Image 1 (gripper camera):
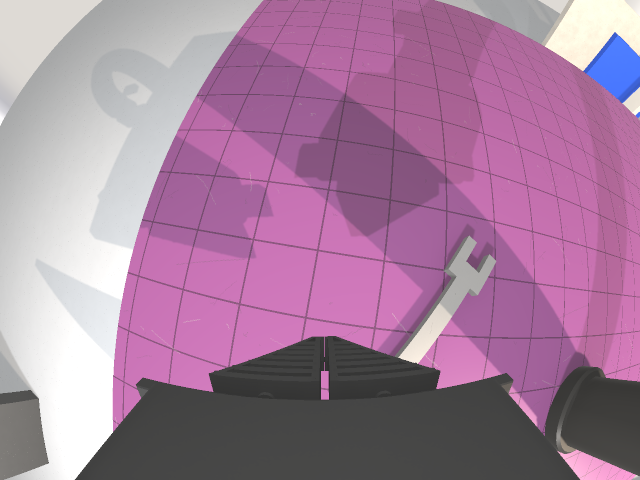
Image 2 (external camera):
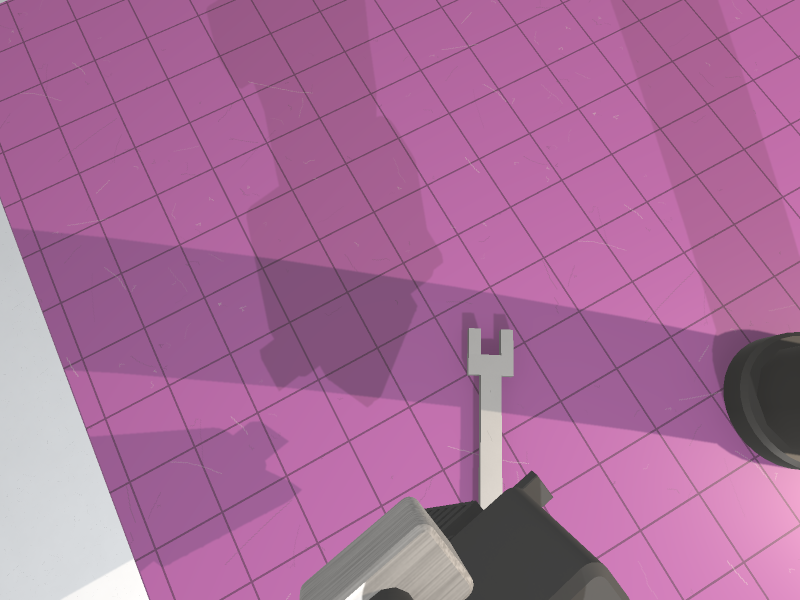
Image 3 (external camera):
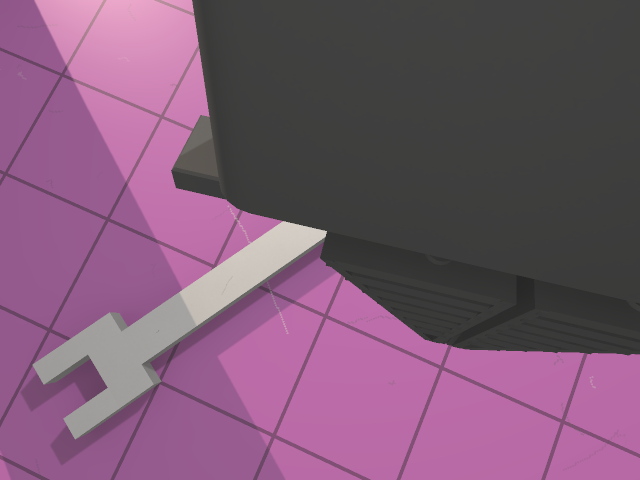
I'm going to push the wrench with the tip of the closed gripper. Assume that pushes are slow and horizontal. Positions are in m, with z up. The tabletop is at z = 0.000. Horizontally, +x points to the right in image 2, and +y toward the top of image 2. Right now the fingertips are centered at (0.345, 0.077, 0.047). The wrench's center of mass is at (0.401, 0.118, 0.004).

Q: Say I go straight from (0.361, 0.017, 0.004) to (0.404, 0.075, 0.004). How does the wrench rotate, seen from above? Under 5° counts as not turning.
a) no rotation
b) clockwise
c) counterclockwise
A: c
